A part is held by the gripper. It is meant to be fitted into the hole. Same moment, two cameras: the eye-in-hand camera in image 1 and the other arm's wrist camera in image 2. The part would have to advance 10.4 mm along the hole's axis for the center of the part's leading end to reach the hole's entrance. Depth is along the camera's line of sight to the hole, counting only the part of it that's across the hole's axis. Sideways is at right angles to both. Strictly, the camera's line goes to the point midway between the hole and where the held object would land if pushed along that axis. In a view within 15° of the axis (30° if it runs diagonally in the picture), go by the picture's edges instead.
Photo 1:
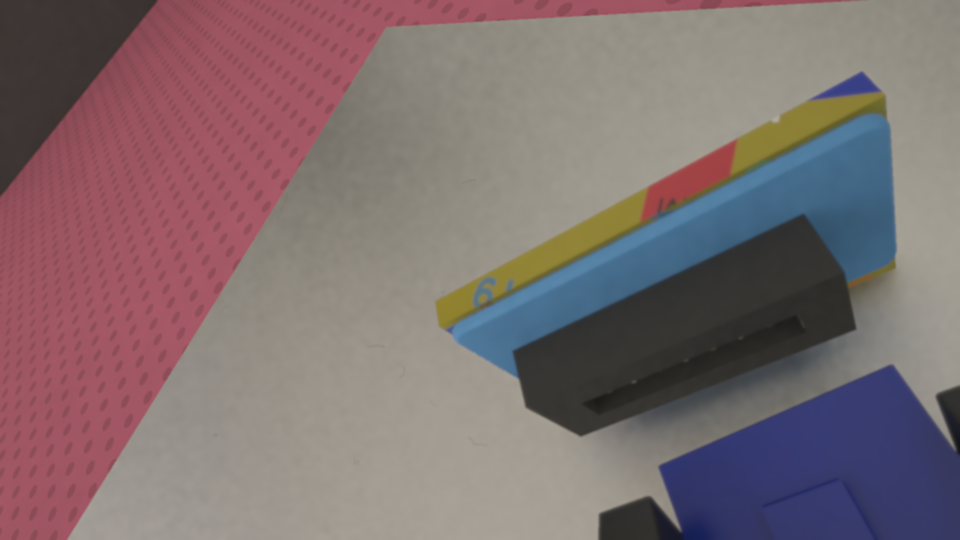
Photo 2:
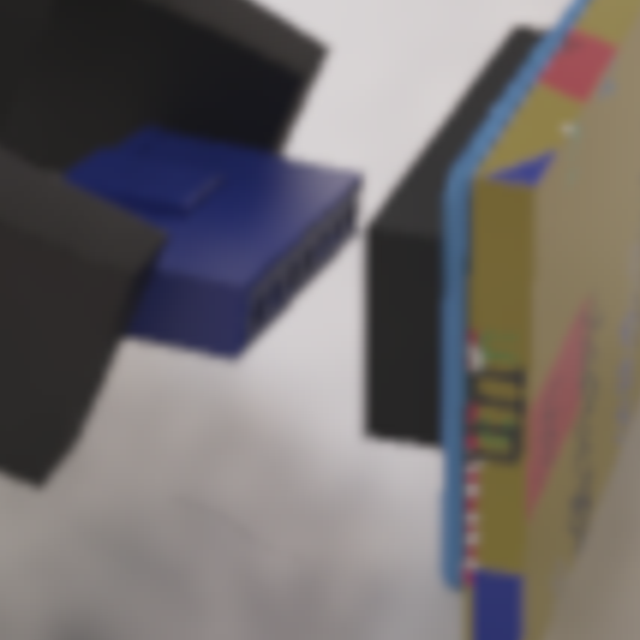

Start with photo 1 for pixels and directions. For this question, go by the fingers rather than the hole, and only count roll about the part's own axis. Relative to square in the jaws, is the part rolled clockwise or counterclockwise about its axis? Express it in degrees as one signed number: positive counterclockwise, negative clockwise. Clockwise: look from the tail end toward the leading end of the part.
8

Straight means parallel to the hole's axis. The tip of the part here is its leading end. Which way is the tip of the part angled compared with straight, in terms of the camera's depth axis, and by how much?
Away from the camera, 4°

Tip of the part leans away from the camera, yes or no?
Yes

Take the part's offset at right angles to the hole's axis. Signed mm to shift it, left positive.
7.0 mm

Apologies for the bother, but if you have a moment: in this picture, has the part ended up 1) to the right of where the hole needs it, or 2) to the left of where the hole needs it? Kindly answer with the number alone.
1

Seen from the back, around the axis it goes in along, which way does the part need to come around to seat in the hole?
Clockwise

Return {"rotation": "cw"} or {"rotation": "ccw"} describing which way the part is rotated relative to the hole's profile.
{"rotation": "ccw"}
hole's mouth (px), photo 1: (689, 369)
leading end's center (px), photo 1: (772, 424)
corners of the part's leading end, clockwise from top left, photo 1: (657, 464), (892, 362), (903, 379), (678, 473)
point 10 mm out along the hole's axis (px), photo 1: (717, 434)
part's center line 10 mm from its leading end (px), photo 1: (811, 498)
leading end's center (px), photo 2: (308, 260)
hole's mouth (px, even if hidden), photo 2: (445, 213)
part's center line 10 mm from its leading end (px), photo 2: (200, 239)
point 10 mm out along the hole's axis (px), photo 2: (338, 198)
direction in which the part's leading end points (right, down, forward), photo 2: [0.98, 0.18, -0.10]
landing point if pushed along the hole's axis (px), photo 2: (422, 276)
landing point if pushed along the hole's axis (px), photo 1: (739, 357)

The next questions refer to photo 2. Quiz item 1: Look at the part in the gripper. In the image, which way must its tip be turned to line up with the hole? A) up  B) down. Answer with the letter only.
A

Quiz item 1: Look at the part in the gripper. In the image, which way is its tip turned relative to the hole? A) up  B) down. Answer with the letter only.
B
